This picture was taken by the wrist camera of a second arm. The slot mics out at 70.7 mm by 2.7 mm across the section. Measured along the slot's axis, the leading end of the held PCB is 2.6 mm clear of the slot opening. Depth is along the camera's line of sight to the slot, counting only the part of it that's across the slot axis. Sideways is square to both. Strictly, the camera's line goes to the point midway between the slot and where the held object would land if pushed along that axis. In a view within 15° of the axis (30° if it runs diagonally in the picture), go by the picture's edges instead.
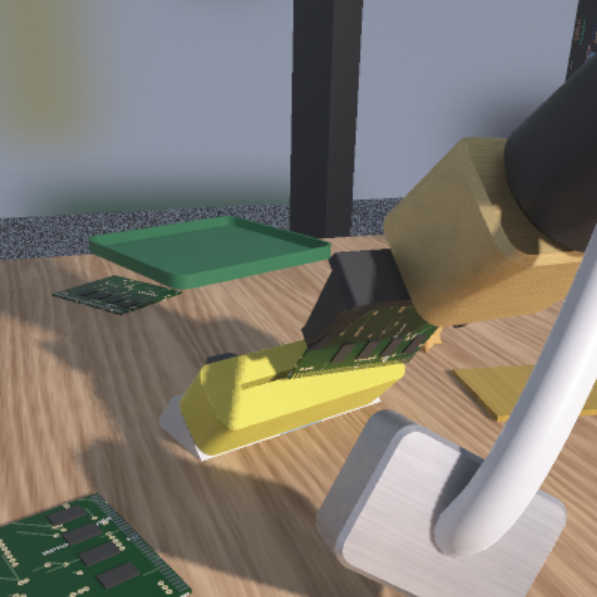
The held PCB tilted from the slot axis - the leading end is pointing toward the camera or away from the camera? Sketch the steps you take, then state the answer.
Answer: If it were straight, the held PCB would be seen about 41° from end-on
It's seen about 49° from end-on
Its back end leans 49 - 41 = 8° away from the camera, so its leading end points toward the camera
Final answer: Toward

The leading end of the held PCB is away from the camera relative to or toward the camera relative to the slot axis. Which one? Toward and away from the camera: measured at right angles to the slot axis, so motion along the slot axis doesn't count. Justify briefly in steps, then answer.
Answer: Leading end at (351, 369), slot at (309, 367)
Gap along the axis ≈ 2.6 mm
Pushed straight in, it lands at (348, 372)
Its miss has a component of 24.3 px away from the camera
Scale that way ≈ 1.71 px/mm
Offset = 24.3 / 1.71 = 14.2 mm
Final answer: Away

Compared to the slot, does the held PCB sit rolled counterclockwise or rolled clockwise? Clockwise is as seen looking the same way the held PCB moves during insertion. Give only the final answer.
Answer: Clockwise

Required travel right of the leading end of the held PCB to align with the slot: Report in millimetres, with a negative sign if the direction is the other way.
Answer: -13.8
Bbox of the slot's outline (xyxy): [240, 348, 369, 389]
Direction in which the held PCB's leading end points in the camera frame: [-0.40, 0.58, 0.71]
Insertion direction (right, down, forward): [-0.39, 0.44, 0.80]
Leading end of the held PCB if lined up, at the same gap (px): (311, 365)
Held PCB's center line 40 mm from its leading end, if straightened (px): (398, 323)
